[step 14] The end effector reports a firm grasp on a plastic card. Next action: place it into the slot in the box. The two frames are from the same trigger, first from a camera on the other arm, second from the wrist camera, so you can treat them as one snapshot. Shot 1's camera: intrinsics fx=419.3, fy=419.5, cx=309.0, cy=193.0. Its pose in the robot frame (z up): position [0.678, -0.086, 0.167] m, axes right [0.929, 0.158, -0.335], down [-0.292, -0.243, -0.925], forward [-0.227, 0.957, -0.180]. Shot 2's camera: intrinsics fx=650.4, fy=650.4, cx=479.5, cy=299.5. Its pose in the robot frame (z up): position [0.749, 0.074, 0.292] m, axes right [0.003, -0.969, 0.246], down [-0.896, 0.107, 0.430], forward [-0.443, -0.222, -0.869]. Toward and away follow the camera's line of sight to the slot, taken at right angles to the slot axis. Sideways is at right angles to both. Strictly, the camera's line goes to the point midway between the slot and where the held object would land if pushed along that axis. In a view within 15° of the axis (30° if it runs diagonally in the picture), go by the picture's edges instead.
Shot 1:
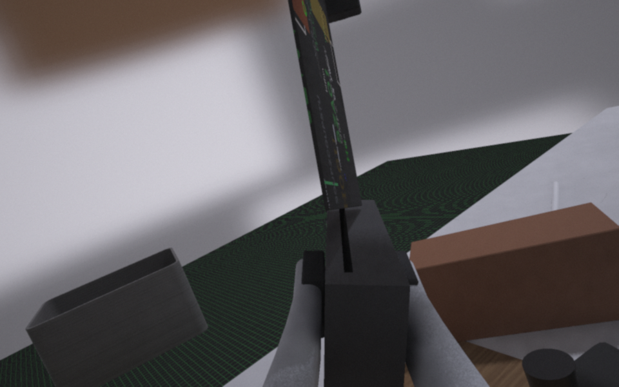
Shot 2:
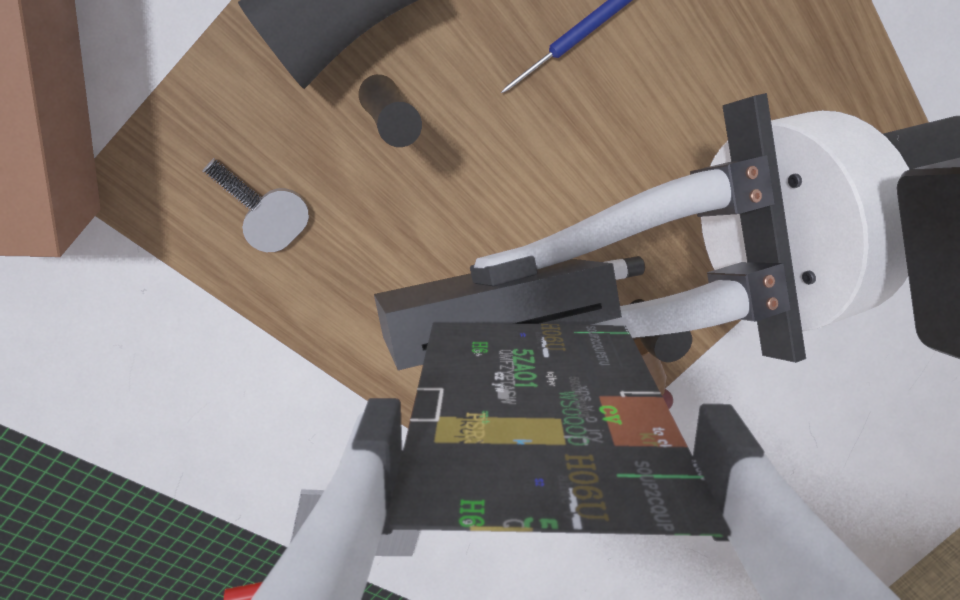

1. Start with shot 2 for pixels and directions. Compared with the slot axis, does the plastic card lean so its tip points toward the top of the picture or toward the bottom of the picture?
up
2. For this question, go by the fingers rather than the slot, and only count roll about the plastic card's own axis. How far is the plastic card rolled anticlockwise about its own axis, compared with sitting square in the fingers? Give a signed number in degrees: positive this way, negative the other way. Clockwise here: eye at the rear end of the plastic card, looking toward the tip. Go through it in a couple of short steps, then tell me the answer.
Across its tip, its midline runs from (437, 323) to (620, 326)
Square in the fingers, that would run from (437, 323) to (620, 326)
So it's rolled about 0°
So: 0
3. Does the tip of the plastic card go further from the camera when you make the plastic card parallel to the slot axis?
no
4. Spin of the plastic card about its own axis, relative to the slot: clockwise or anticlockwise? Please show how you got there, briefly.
Across its tip, its midline runs from (437, 323) to (620, 326)
Matched to the slot, that would run from (439, 338) to (620, 311)
So it's rolled about 10° clockwise
So: clockwise
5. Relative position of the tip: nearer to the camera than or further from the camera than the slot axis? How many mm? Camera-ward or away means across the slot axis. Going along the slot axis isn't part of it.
further, 1.4 mm
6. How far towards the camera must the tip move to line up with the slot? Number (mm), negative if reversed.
1.4
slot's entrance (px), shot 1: (344, 231)
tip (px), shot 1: (348, 207)
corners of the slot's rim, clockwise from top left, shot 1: (338, 205), (344, 205), (353, 271), (343, 271)
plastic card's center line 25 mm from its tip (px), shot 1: (331, 115)
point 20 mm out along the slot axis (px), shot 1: (346, 158)
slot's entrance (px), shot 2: (514, 326)
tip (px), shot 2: (529, 325)
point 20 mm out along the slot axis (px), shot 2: (534, 336)
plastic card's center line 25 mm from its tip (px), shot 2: (534, 363)
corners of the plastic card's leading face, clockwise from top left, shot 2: (437, 322), (620, 325), (620, 328), (437, 325)
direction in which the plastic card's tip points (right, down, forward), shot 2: [0.02, -0.34, 0.94]
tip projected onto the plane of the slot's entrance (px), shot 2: (521, 321)
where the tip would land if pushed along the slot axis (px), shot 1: (347, 234)
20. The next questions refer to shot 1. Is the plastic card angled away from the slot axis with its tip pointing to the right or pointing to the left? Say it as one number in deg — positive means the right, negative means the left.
12
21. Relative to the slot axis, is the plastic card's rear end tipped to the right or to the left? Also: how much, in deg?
left, 12°
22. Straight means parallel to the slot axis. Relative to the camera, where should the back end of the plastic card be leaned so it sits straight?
Toward the camera
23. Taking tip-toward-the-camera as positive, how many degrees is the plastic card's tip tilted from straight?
15 degrees
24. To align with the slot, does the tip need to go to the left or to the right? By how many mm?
left, 0.9 mm
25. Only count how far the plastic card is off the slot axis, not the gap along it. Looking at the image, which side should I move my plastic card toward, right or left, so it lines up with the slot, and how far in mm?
Left, 0.9 mm
